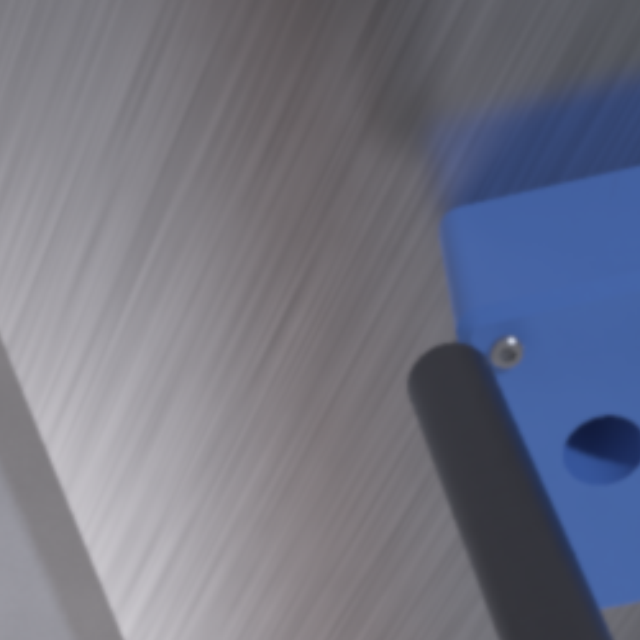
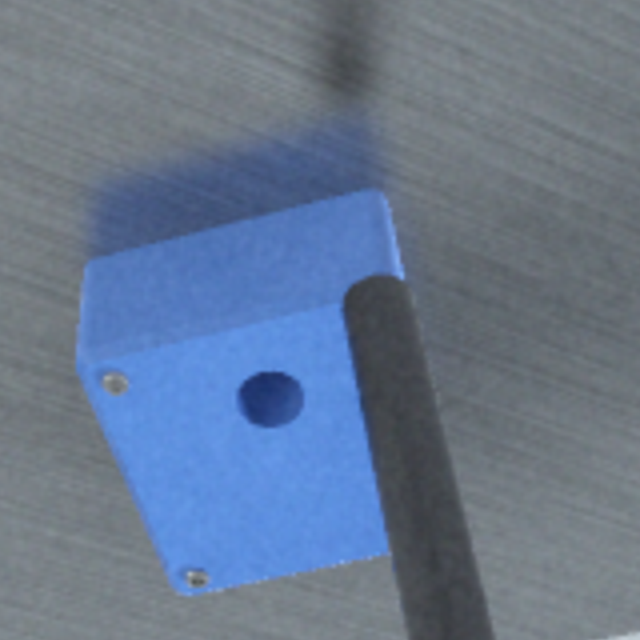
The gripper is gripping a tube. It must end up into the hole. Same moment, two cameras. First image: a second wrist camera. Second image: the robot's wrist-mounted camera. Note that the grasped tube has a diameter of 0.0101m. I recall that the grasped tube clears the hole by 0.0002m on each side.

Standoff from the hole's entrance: 7.5 mm
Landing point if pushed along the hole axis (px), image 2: (373, 274)
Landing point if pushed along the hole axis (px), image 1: (444, 347)
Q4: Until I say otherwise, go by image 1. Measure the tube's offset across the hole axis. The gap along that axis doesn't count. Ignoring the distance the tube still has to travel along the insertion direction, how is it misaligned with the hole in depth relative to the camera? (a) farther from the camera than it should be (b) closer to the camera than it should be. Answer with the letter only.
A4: b
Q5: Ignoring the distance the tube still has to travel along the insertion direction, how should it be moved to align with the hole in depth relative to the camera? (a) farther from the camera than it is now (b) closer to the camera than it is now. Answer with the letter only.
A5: a
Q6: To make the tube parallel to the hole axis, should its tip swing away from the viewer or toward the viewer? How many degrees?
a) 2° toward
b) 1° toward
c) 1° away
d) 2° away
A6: a
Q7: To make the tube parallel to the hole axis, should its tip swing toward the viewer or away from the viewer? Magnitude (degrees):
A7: 2° toward
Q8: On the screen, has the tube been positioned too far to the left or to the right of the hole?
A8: It has been positioned too far to the left.
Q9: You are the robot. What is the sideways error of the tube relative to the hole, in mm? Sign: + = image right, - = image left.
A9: -16.2 mm
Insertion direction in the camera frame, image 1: [-0.06, -0.70, 0.71]
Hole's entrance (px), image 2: (270, 399)
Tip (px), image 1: (449, 382)
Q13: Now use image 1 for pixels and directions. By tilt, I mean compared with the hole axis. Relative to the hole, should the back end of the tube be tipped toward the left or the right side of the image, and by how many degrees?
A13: Toward the left side, 7 degrees
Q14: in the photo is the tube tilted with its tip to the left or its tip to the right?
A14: left
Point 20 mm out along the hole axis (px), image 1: (630, 549)
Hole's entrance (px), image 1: (604, 450)
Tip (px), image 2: (377, 304)
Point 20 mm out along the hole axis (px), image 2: (274, 485)
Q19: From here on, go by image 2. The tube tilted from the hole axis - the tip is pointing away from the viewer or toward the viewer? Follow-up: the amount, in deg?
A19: 6° toward
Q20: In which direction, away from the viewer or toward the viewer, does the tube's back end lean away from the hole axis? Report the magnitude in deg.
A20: 6° away
